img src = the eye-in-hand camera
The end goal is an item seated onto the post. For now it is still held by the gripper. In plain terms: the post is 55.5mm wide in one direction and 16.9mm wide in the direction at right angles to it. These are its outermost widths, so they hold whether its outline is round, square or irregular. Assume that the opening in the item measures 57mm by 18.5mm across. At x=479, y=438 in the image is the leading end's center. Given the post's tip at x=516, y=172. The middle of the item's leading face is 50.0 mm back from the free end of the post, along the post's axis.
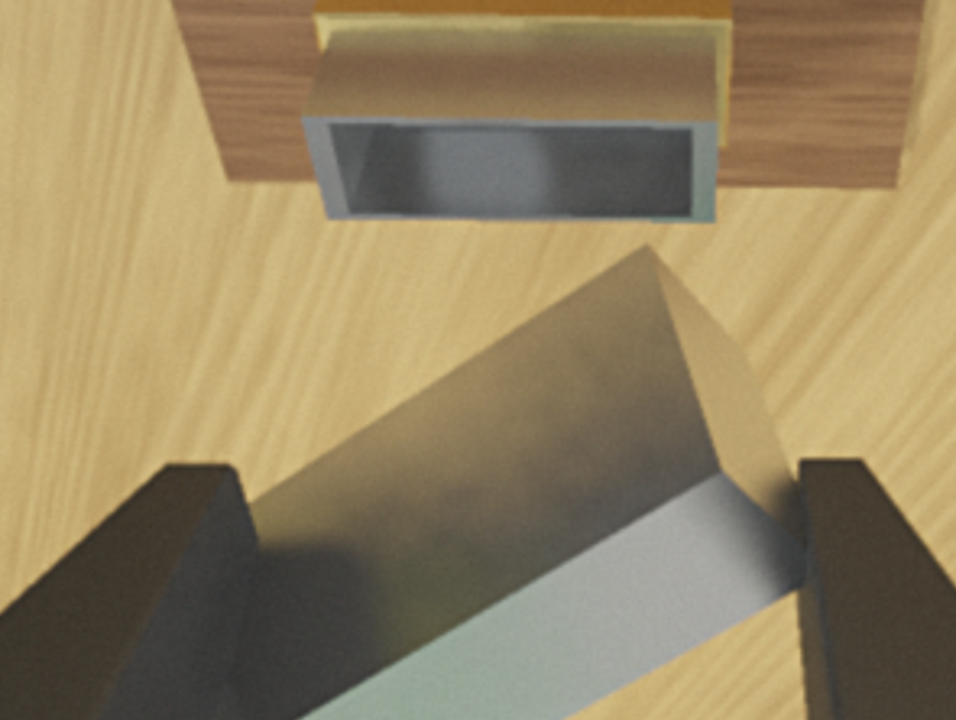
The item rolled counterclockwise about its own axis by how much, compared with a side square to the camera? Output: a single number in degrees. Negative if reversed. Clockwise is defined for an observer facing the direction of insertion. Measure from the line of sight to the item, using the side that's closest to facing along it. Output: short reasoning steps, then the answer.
Across its leading end, its midline runs from x=281, y=564 to x=699, y=300
Square to the camera, that would run from x=203, y=483 to x=735, y=397
So it's rolled about 32° counterclockwise
Answer: +32
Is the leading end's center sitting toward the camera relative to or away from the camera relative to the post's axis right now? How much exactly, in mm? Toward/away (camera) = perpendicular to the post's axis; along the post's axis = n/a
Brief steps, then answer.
Leading end at x=479, y=438, post at x=516, y=172
Gap along the axis ≈ 50.0 mm
Pushed straight on, it lands at x=517, y=176
Its miss has a component of 4.1 px away from the camera
Scale that way ≈ 5.96 px/mm
Offset = 4.1 / 5.96 = 0.7 mm
Answer: Away, 0.7 mm
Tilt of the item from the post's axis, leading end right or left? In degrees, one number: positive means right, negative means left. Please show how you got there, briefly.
Leading end at x=479, y=438
30 mm back along its center line: x=517, y=658
If it were straight, that would be at x=447, y=664
The difference has a component of 68.5 px right
At about 10.4 px/mm, that's 68.5 / 10.4 = 6.6 mm
Its tail end leans asin(6.6 / 30) = 13° that way, so its leading end points left
Answer: -13
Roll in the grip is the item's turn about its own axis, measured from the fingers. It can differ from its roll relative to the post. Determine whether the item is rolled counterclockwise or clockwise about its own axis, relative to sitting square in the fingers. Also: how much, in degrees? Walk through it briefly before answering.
Across its leading end, its midline runs from x=281, y=564 to x=699, y=300
Square in the fingers, that would run from x=204, y=485 to x=735, y=395
So it's rolled about 31° counterclockwise
Answer: Counterclockwise, 31 degrees
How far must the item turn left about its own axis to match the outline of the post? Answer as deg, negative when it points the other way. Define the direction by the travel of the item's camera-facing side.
-32
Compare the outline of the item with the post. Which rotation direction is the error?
Counterclockwise
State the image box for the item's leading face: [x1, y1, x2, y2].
[210, 240, 746, 599]
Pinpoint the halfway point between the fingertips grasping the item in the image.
x=524, y=508
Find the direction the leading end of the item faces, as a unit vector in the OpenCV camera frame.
[-0.25, -0.73, 0.63]
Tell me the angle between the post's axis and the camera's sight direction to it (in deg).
36 degrees
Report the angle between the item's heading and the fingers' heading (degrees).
16 degrees
